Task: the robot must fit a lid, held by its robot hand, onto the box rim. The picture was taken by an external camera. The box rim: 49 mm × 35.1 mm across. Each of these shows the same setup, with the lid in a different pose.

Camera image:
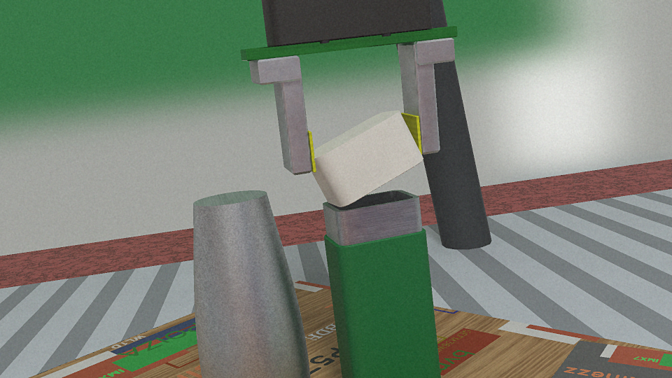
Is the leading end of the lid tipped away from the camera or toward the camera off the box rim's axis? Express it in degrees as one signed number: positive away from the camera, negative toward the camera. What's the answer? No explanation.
3.1

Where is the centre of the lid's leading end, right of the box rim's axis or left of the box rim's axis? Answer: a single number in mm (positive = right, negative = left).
3.9

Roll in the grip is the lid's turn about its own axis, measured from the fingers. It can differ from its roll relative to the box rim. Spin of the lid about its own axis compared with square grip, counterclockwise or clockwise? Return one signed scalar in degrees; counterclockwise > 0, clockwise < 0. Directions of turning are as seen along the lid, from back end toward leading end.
-0.6
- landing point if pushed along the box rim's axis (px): [376, 198]
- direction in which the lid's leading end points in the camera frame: [0.46, 0.87, 0.19]
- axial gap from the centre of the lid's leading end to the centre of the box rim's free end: 10.3 mm

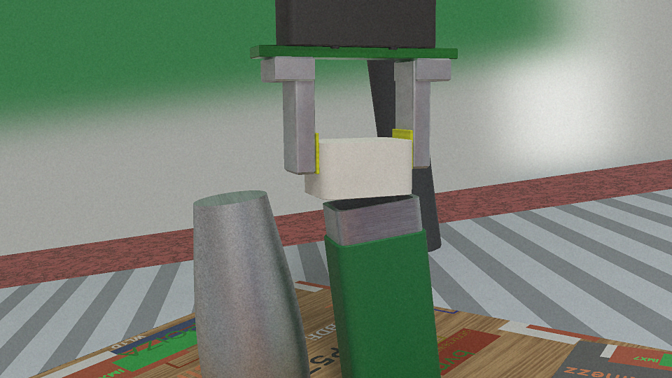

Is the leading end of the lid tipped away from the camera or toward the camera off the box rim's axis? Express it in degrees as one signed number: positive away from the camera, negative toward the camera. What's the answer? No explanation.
-2.0

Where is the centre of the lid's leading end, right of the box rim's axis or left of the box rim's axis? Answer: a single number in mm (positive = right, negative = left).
-6.4

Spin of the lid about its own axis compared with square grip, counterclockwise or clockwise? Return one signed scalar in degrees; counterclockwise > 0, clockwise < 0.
0.0
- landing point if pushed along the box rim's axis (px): [358, 200]
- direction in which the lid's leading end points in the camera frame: [0.01, 0.99, 0.13]
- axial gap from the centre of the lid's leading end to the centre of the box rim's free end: 4.3 mm

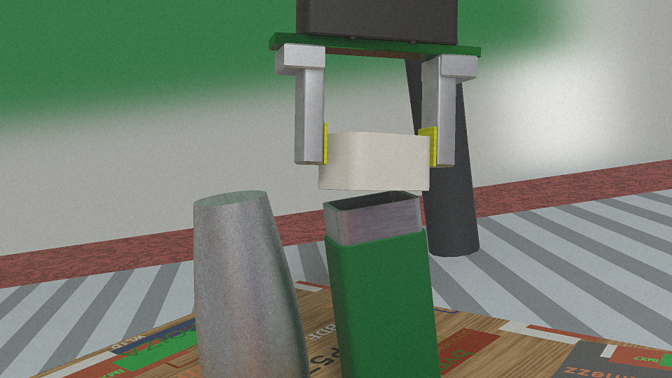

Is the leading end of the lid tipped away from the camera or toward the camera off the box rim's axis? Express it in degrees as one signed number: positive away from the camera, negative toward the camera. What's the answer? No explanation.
-9.0

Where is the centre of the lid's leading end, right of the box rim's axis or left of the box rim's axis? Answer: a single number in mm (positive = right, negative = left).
2.8

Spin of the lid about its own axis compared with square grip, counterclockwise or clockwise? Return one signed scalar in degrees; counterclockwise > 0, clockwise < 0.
20.0
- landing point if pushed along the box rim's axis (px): [375, 201]
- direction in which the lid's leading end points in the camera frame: [-0.02, 1.00, 0.02]
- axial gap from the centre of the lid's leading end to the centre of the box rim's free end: 6.7 mm

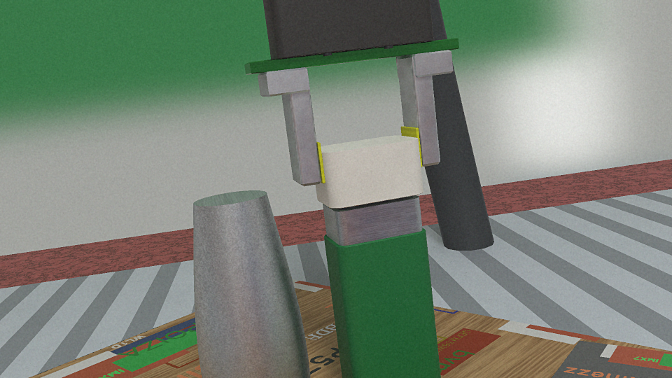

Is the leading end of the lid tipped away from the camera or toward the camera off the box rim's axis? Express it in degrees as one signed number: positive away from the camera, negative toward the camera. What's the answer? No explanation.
0.0

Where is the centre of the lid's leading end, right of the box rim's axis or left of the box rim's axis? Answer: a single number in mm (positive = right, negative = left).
0.0

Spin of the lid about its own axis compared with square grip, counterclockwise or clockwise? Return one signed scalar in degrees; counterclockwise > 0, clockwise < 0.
0.0
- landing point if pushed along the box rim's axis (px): [369, 200]
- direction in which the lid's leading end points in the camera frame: [0.12, 0.98, 0.17]
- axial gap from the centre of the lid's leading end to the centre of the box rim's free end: 2.3 mm

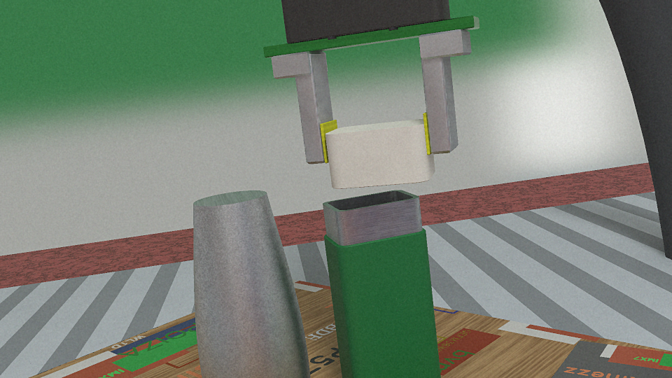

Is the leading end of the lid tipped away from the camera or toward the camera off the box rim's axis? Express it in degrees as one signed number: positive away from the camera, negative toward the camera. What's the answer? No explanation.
0.0

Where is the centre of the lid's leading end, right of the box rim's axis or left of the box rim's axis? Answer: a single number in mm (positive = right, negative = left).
9.5

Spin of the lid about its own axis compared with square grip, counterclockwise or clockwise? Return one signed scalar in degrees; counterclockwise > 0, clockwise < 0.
5.3
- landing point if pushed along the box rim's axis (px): [386, 198]
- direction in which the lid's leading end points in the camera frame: [0.12, 0.98, 0.17]
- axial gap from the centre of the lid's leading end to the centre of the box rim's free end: 10.9 mm

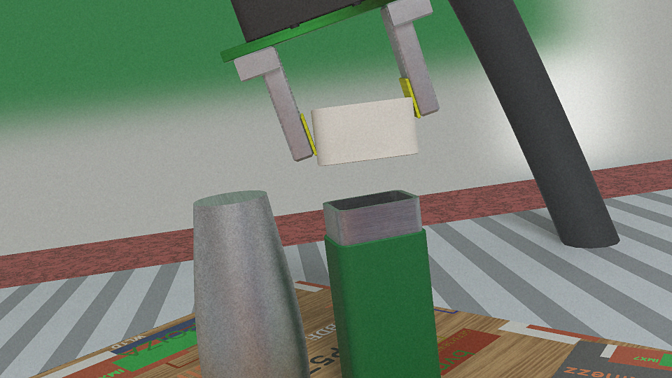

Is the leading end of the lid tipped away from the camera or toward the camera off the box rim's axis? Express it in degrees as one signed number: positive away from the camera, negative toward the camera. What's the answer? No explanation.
-5.1

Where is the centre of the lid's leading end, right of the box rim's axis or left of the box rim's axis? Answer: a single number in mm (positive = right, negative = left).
0.9

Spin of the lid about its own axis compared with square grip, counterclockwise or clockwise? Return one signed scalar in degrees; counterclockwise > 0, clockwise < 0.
1.3
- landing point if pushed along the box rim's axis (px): [371, 201]
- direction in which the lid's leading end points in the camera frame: [0.13, 0.99, 0.08]
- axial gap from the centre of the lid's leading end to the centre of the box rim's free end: 23.9 mm

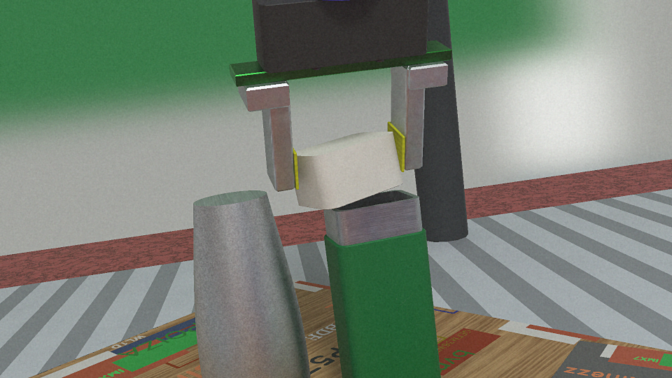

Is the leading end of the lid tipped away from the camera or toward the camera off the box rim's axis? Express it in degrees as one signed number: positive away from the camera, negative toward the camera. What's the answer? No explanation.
2.0

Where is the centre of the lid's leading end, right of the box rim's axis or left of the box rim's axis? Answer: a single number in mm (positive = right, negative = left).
-10.4

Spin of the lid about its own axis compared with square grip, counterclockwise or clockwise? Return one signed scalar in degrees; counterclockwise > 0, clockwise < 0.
17.3
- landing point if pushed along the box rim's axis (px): [351, 199]
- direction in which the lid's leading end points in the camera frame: [0.21, 0.96, 0.20]
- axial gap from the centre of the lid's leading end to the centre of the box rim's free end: 3.4 mm

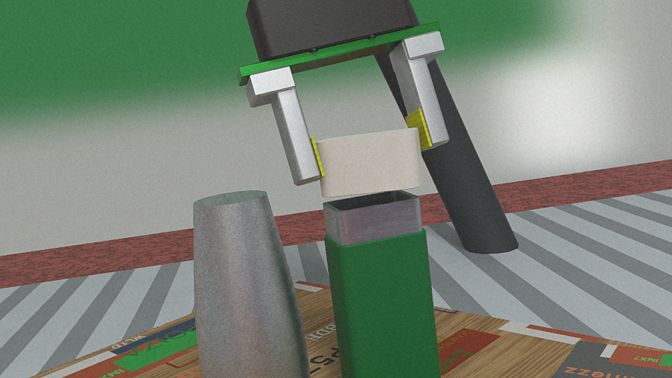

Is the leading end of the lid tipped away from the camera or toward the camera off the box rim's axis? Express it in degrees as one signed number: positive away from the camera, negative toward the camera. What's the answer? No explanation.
-2.8

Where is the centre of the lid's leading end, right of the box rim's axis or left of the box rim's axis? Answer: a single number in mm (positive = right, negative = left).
3.2

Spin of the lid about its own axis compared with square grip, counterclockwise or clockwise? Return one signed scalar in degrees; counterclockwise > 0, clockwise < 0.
-26.9
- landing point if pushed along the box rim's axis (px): [375, 200]
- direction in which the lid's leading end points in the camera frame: [0.13, 0.98, 0.12]
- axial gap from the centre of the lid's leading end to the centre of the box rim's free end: 7.1 mm
